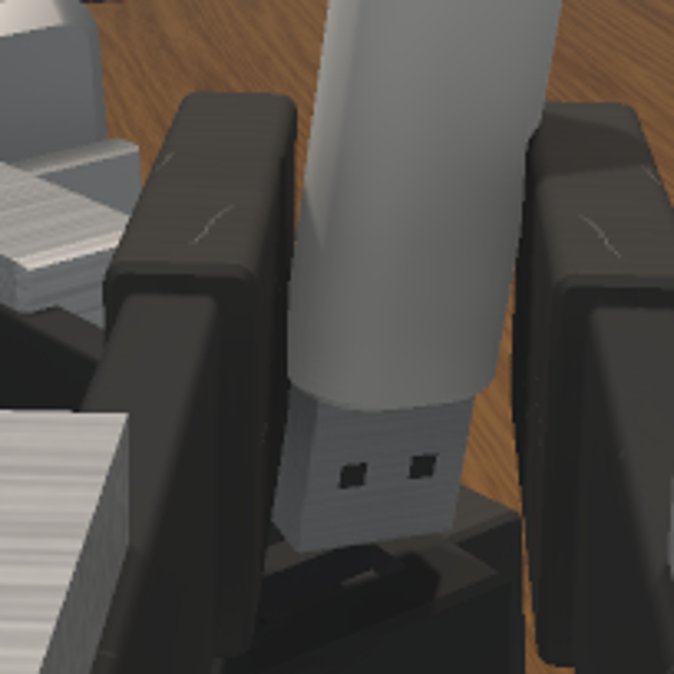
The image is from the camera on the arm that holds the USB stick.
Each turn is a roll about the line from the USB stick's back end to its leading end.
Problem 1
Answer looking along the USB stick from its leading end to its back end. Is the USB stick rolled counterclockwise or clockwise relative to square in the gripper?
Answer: clockwise
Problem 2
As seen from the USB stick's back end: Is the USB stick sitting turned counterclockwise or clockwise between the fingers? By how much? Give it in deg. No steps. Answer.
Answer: counterclockwise, 28°
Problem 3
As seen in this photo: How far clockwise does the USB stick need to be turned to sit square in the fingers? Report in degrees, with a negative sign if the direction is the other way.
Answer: 28
